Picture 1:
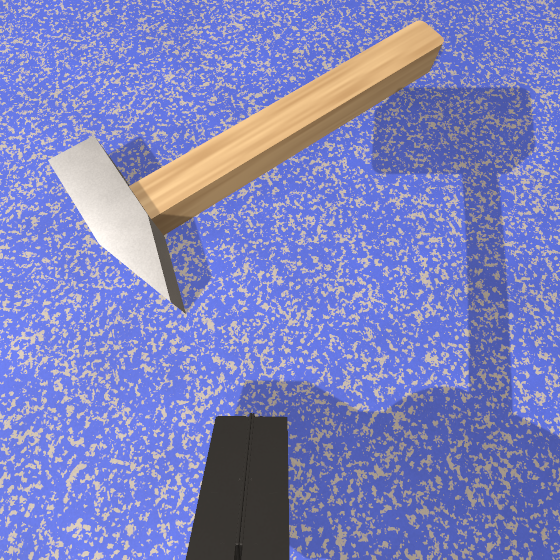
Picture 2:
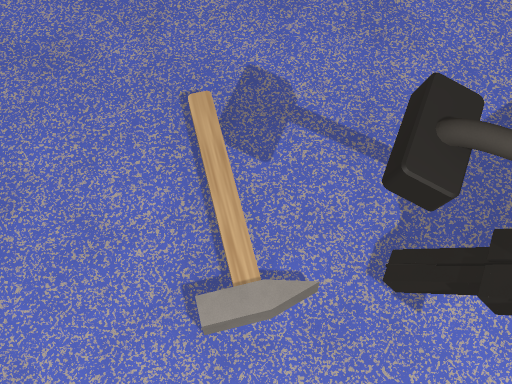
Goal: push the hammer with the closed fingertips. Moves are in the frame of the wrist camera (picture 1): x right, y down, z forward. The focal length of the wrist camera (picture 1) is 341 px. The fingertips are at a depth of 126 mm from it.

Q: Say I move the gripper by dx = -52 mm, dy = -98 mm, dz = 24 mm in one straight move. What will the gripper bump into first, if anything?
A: The hammer
